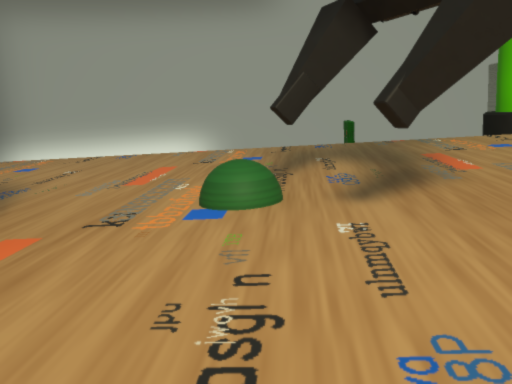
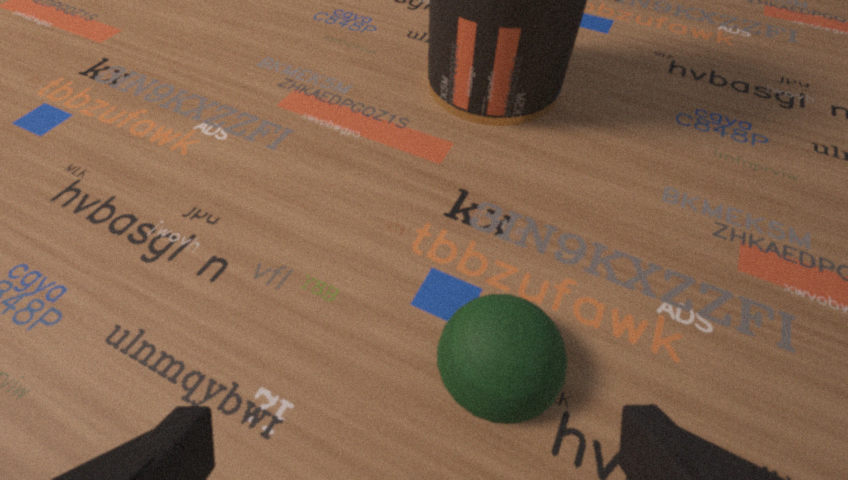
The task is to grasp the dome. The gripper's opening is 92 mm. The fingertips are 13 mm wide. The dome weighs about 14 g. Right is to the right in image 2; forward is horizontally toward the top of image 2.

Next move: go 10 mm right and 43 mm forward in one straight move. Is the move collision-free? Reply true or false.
true
